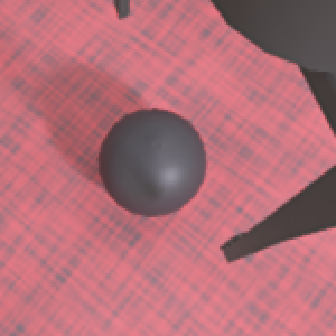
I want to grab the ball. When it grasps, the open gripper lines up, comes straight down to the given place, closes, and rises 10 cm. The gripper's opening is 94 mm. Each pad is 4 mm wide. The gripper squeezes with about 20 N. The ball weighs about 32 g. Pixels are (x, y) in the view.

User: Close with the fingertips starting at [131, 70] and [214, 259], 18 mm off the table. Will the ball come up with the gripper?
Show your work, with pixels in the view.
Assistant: Way in: clear.
The fingers overlap it by 28 mm from their tips.
Width at the pads: 43 mm
Once gripped, the pads press on it about 20° from head-on.
Weight: about 32 g
Center of mass: [152, 162], 9 mm horizontally from the middle of where it's gripped
The pads can hold that.
Answer: Yes
